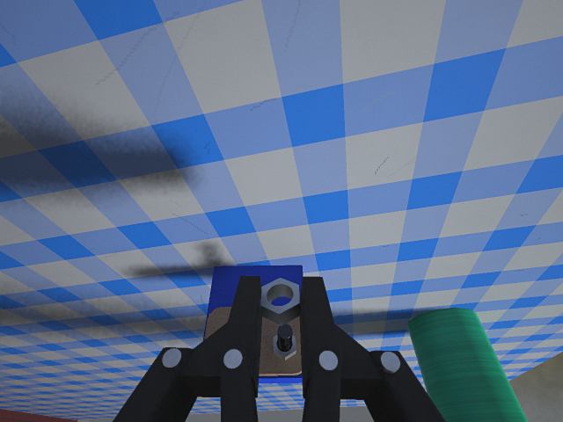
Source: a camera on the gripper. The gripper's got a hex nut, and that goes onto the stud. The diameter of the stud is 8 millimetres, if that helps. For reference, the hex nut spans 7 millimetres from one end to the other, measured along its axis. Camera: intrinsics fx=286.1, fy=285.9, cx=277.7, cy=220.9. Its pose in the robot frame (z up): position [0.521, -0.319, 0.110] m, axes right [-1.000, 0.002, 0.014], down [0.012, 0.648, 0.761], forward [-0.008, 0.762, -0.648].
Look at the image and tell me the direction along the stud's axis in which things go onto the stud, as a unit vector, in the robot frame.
[0.00, 1.00, 0.00]
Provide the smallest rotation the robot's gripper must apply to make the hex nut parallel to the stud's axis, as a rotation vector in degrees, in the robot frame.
[-12, 0, -7]
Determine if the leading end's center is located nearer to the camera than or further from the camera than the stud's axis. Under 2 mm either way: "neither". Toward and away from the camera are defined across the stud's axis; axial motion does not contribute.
Nearer
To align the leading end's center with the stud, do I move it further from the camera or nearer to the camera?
Further
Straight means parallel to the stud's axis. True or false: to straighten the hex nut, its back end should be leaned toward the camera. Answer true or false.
true
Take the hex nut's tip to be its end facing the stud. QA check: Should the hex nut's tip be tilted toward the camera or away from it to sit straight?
The tip should be tilted 12° away from the camera.
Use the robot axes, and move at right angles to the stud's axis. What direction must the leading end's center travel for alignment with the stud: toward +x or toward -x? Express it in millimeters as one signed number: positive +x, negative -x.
-2.3
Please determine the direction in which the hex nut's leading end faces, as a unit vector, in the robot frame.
[-0.11, 0.97, 0.21]
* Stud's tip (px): (285, 331)
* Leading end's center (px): (282, 307)
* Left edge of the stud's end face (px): (277, 330)
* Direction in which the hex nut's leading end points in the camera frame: [0.12, 0.79, 0.60]
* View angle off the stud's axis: 19°
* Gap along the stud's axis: 54.8 mm
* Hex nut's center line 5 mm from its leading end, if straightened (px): (282, 300)
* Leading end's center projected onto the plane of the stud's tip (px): (281, 353)
